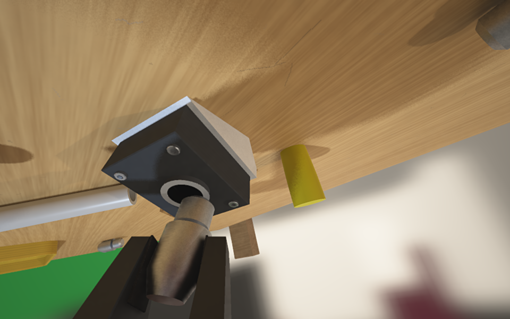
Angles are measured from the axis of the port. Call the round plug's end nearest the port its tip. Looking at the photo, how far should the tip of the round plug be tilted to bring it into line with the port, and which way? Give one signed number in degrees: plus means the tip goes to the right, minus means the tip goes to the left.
-6°
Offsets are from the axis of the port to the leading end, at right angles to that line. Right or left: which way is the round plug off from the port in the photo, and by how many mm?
Right, 6.4 mm
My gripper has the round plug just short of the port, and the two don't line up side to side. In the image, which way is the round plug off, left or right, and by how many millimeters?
Right, 6.4 mm
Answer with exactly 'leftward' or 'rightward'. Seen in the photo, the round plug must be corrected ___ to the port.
leftward
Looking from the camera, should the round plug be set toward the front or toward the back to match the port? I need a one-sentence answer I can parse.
It should be set toward the front.
